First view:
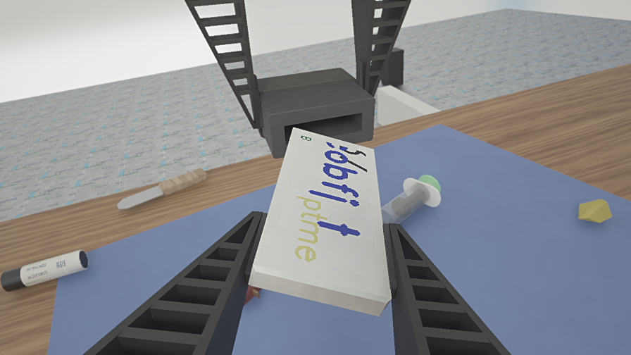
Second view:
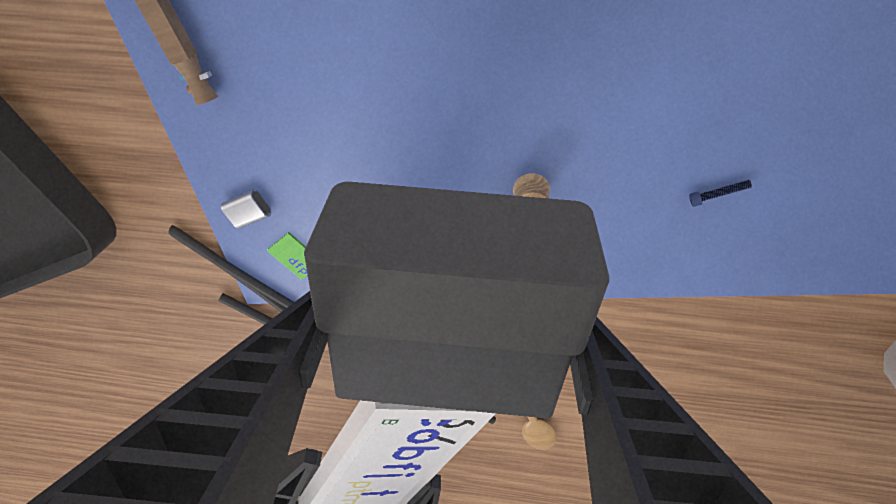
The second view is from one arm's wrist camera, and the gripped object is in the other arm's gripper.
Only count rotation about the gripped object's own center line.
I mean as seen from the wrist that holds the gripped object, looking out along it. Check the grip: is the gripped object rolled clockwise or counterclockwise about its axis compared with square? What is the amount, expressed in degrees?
Clockwise, 12°
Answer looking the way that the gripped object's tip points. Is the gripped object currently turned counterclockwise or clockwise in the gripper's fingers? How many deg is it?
Clockwise, 12°
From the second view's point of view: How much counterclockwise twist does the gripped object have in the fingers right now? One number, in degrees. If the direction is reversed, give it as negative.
+12
